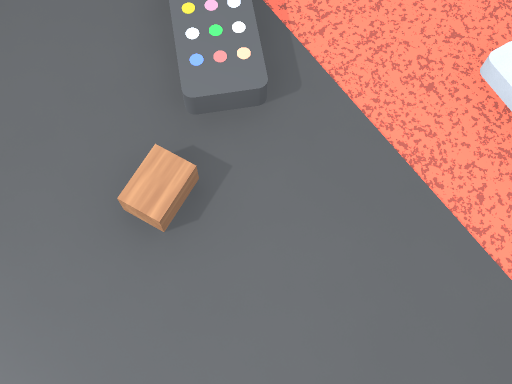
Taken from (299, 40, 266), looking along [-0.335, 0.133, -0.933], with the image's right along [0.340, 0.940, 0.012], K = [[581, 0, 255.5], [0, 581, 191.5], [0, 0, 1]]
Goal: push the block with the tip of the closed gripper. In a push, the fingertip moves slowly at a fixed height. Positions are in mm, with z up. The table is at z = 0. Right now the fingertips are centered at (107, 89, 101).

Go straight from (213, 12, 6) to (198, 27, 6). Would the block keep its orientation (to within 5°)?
Yes.
